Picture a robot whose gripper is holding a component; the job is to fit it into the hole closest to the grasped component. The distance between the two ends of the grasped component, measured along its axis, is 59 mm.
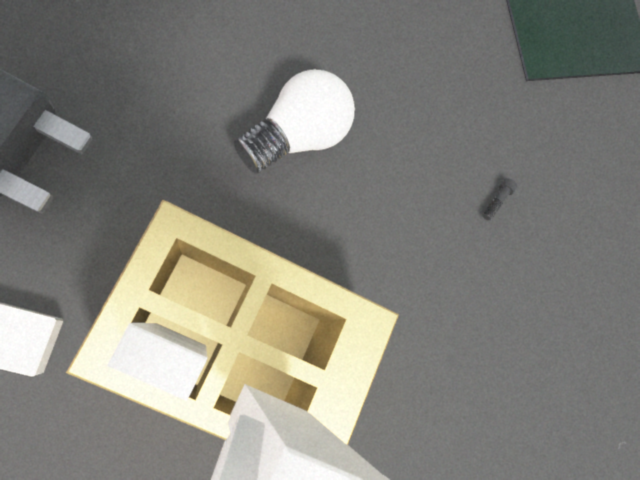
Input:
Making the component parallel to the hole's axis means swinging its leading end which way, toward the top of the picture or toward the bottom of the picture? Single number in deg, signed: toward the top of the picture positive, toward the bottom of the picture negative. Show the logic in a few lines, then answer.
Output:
Leading end at (269, 417)
30 mm back along its center line: (291, 450)
If it were straight, that would be at (291, 449)
The difference has a component of 0.1 px toward the bottom of the picture
At about 6.15 px/mm, that's 0.1 / 6.15 = 0.0 mm
Its rear end leans asin(0.0 / 30) = 0° that way
=> 0

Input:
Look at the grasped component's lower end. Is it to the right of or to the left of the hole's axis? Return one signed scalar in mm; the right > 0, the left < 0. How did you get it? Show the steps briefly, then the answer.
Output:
Leading end at (269, 417), hole at (266, 397)
Gap along the axis ≈ 13.4 mm
Pushed straight in, it lands at (262, 407)
Its miss has a component of 3.9 px to the left
Scale that way ≈ 3.87 px/mm
Offset = 3.9 / 3.87 = 1.0 mm
=> -1.0

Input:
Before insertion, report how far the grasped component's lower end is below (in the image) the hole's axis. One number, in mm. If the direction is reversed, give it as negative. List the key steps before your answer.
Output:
Leading end at (269, 417), hole at (266, 397)
Gap along the axis ≈ 13.4 mm
Pushed straight in, it lands at (262, 407)
Its miss has a component of 9.7 px toward the bottom of the picture
Scale that way ≈ 4.03 px/mm
Offset = 9.7 / 4.03 = 2.4 mm
=> +2.4
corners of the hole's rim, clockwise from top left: (239, 351), (318, 387), (294, 443), (212, 408)
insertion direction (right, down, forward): [-0.23, 0.16, 0.96]
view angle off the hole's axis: 11°
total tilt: 0°
